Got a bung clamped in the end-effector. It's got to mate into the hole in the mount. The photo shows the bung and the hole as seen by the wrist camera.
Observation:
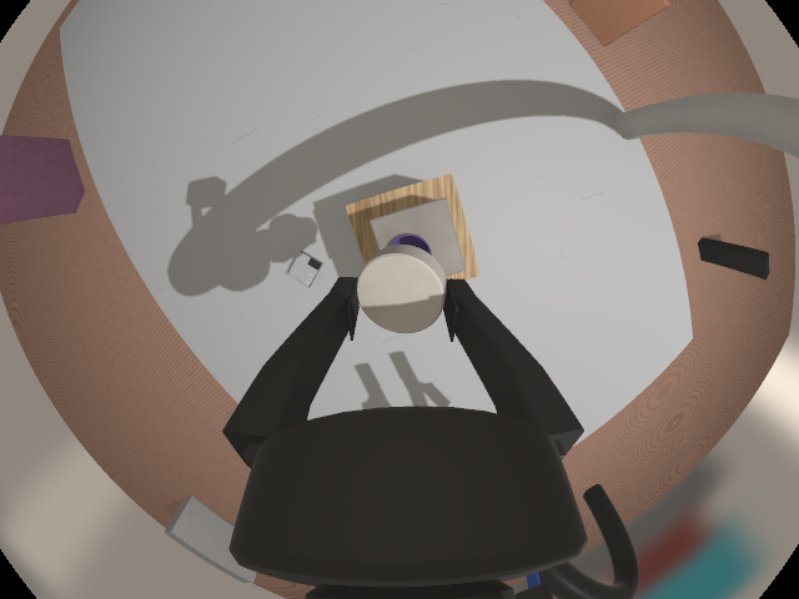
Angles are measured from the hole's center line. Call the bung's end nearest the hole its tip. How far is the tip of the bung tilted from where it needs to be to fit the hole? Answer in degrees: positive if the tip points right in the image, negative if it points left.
+14°

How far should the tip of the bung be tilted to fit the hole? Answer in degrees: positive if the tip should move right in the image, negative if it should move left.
-14°

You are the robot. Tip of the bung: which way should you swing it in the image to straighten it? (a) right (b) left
b

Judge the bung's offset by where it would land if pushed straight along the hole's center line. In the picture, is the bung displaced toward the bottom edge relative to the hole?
No

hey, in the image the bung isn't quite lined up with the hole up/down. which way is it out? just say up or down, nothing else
up

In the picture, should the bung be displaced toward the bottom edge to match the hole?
Yes

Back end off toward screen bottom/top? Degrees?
Toward screen bottom, 13°

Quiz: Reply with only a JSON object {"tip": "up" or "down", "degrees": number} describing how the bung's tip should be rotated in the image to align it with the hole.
{"tip": "down", "degrees": 13}
